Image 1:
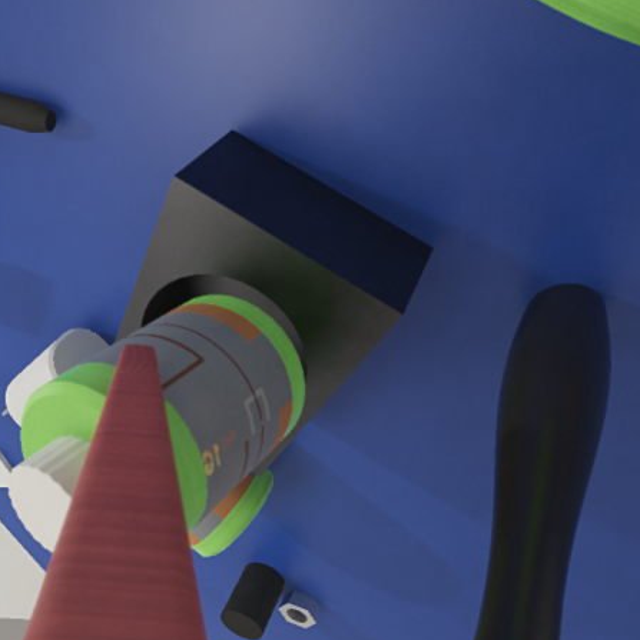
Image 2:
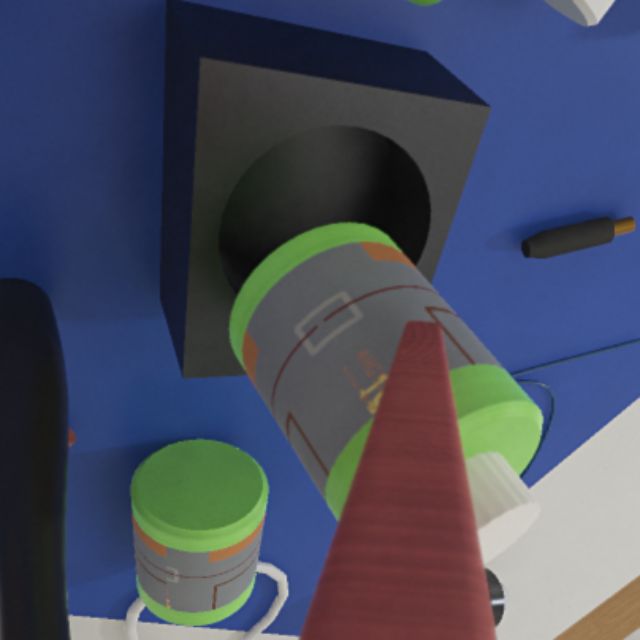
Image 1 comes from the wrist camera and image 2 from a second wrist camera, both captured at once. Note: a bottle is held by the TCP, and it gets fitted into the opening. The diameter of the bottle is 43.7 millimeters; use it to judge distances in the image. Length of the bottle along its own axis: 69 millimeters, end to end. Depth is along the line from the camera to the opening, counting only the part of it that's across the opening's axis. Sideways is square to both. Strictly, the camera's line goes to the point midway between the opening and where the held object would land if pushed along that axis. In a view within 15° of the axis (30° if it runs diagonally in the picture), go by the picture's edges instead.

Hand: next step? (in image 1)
Tilt the bottle's back end 11 deg right and 4 deg away from the camera, pivoting on its leading end. Shift the bottle 5 mm left and 9 mm away from the camera. Then guide it straight in.
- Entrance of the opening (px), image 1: [218, 357]
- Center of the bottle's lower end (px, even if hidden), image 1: [230, 373]
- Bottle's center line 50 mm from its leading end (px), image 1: [108, 466]
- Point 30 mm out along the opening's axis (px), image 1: [171, 419]
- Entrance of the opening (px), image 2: [330, 239]
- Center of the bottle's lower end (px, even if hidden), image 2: [316, 302]
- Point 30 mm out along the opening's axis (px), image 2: [377, 314]
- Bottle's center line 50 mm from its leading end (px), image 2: [436, 465]
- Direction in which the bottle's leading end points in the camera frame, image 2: [-0.53, -0.73, 0.44]
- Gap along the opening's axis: 13 mm
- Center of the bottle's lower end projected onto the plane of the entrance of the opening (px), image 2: [300, 271]
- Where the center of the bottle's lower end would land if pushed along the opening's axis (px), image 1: [248, 347]
